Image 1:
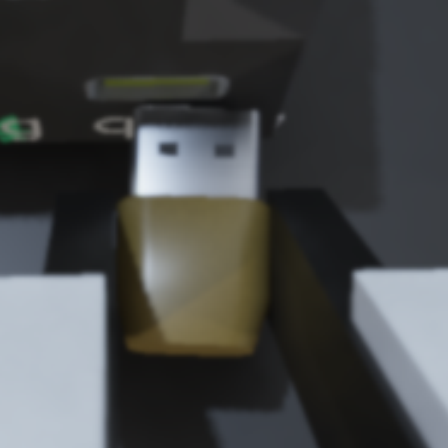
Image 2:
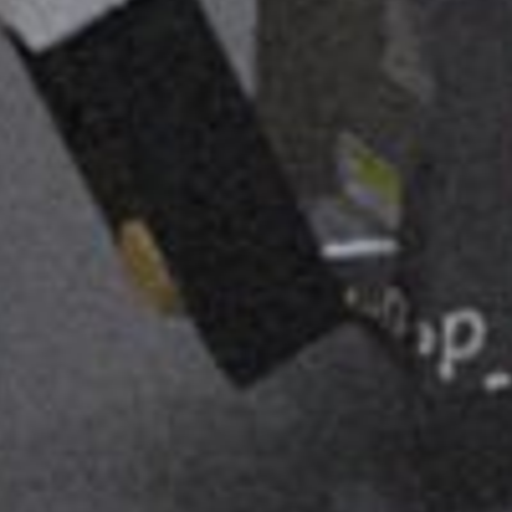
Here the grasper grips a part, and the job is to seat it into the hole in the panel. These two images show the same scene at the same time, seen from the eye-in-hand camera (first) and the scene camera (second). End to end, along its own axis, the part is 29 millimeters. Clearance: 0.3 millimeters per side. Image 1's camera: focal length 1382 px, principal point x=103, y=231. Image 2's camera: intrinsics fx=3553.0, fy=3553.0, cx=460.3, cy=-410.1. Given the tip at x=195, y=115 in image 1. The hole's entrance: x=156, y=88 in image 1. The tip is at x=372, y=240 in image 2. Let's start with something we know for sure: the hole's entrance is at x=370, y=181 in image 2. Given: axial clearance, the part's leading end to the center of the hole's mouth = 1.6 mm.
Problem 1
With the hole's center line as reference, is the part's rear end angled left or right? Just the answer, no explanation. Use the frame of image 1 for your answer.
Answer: left
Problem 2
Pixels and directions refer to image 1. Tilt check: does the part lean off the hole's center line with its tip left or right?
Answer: right
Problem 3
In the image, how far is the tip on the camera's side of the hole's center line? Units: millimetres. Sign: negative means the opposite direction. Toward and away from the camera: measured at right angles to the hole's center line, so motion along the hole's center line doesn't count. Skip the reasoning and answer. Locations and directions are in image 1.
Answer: -5.7
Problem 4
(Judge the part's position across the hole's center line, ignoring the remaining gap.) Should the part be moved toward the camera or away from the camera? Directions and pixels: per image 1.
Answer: toward the camera
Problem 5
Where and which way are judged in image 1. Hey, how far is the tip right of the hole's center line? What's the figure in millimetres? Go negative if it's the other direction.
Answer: 4.7
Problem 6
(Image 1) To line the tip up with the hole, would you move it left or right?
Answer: left
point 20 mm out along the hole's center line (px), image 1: x=161, y=249
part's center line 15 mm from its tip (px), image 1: x=193, y=232
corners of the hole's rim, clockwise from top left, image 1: x=88, y=79, x=226, y=77, x=222, y=96, x=89, y=99
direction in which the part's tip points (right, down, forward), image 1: [0.04, -0.97, 0.25]
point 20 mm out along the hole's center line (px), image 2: x=217, y=201
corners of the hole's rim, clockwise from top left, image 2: x=343, y=132, x=399, y=179, x=397, y=232, x=341, y=184
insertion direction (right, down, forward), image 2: [0.90, -0.04, 0.44]
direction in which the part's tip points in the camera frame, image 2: [0.92, -0.04, 0.39]
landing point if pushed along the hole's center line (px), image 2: x=384, y=238
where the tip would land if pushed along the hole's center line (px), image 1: x=195, y=103
